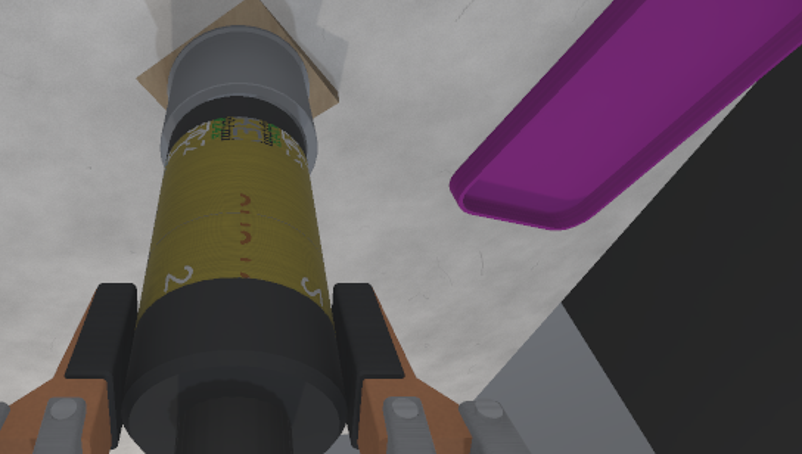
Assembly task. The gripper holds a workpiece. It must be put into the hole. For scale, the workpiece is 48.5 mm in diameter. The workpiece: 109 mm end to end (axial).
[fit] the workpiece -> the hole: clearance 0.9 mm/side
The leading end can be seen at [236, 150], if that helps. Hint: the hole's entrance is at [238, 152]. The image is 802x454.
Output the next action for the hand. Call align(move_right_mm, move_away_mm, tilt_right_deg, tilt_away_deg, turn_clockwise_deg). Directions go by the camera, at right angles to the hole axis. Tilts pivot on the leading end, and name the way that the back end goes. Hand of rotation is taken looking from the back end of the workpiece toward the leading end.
align(0.8, 3.8, 0, -2, 0)

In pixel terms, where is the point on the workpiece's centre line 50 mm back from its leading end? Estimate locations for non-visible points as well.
[235, 257]

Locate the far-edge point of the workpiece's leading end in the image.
[237, 197]

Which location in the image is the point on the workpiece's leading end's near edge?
[236, 97]

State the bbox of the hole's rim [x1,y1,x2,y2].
[170, 93, 307, 205]

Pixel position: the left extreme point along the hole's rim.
[170, 152]

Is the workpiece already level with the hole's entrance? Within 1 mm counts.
No

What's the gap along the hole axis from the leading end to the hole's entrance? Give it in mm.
4.2 mm

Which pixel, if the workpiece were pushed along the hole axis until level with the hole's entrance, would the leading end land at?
[236, 143]

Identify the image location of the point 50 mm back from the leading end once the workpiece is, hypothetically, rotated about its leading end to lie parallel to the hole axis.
[237, 253]
